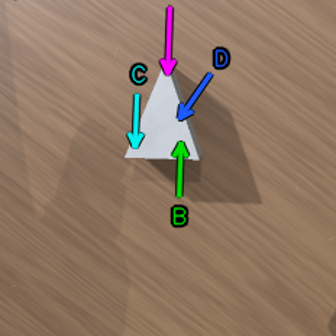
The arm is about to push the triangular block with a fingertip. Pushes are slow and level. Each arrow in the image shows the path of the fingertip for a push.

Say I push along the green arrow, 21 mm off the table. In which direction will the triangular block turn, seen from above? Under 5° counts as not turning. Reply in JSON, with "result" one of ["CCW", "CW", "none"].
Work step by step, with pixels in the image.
The push goes from (179, 195) to (180, 143).
In the image, it goes mostly up.
The center of mass is at (166, 124).
The push's line passes right of the center of mass.
Pushing up, right of the center of mass, turns it counterclockwise.
Answer: {"result": "CCW"}
